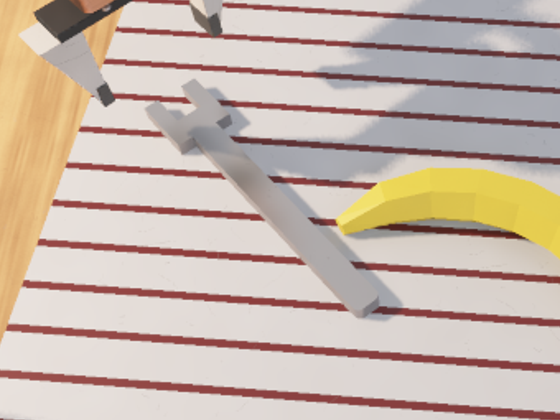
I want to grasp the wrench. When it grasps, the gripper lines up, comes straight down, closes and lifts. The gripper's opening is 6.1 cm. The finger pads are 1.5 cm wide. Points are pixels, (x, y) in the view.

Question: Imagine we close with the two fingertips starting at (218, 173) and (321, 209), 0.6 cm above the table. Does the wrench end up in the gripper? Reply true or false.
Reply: false
